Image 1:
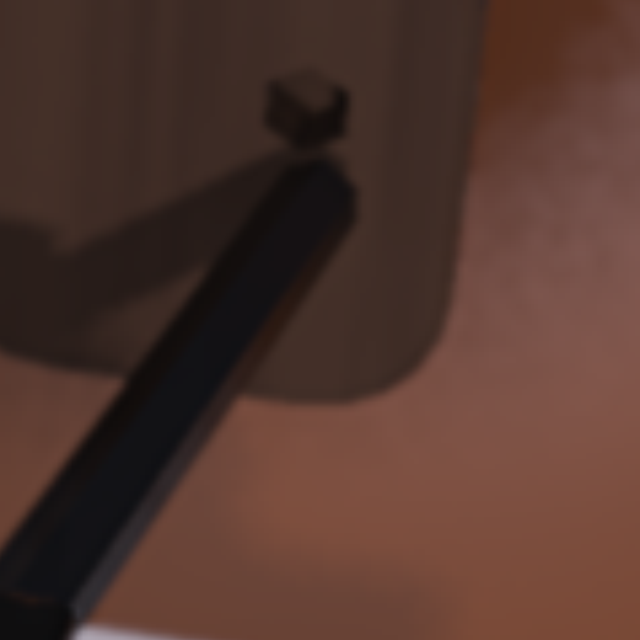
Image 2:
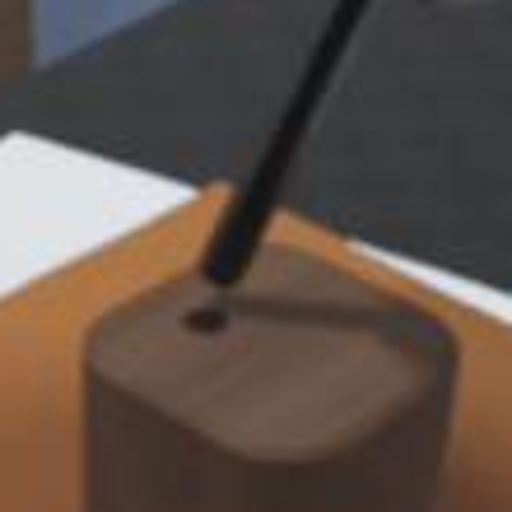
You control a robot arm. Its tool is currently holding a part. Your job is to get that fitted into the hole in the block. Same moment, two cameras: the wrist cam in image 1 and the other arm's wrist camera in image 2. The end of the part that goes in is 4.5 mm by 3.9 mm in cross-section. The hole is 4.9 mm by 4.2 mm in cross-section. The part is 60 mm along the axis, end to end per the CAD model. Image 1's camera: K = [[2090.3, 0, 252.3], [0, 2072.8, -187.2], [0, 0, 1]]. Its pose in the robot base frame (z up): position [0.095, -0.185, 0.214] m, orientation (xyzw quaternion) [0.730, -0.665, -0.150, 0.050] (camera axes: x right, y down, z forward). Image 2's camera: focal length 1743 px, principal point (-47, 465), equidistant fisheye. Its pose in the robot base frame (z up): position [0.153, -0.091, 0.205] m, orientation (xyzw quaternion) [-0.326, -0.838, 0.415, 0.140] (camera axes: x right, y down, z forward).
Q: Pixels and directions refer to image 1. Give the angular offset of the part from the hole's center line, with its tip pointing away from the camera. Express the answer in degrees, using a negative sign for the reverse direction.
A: -15
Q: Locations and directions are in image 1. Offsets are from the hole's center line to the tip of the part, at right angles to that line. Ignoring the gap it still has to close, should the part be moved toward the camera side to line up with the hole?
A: Yes
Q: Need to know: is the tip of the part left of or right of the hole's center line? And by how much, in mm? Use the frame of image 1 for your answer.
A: Right, 2.0 mm
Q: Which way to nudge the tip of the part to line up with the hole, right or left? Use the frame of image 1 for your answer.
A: Left
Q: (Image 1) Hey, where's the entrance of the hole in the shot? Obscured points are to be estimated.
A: (306, 109)
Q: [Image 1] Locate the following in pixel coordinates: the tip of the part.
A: (323, 190)
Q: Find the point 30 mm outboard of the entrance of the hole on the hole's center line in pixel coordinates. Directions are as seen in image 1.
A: (202, 439)
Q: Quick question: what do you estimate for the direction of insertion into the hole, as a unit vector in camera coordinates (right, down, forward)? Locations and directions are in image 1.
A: [0.15, -0.27, 0.95]
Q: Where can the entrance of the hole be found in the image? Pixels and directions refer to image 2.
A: (205, 321)
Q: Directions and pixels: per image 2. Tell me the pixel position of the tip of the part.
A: (216, 277)
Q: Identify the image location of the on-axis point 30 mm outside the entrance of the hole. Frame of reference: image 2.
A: (219, 16)
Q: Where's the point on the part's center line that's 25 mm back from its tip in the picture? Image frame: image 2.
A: (329, 50)
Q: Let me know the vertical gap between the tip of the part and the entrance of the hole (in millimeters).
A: 2.8 mm
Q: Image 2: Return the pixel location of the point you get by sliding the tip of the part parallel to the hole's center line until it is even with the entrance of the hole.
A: (214, 302)
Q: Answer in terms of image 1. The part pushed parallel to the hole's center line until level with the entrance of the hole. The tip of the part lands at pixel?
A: (330, 166)
